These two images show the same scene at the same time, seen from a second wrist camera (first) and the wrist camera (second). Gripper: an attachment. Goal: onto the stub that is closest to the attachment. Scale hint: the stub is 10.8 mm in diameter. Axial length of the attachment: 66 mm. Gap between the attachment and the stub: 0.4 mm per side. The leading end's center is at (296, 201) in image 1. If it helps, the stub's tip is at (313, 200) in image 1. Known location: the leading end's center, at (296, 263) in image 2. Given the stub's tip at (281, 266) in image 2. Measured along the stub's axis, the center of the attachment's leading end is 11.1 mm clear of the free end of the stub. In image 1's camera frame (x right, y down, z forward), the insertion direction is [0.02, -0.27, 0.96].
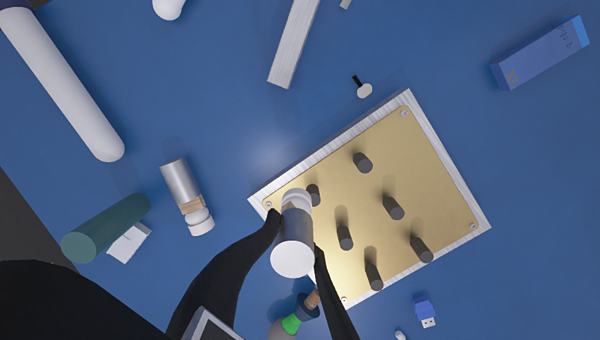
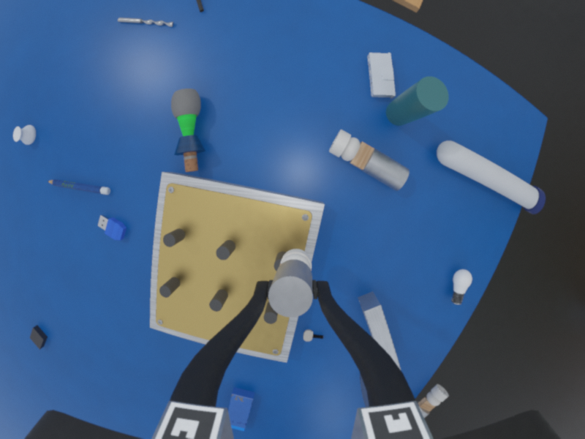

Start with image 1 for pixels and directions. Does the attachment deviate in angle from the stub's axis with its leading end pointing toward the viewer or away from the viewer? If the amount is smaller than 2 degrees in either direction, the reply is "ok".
Toward
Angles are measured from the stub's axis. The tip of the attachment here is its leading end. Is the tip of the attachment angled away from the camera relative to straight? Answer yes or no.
no
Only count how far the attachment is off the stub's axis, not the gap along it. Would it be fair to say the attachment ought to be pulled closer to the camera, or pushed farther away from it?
pushed
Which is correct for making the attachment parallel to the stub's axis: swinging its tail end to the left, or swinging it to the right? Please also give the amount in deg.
1 degree right
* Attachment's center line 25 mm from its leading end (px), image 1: (295, 218)
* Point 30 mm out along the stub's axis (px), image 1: (315, 217)
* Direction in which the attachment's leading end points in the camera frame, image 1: [0.03, -0.32, 0.95]
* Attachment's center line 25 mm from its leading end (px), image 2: (294, 273)
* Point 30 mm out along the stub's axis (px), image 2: (278, 280)
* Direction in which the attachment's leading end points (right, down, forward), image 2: [0.06, -0.11, 0.99]
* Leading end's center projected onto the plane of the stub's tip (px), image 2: (296, 258)
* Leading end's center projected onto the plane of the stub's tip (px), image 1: (296, 195)
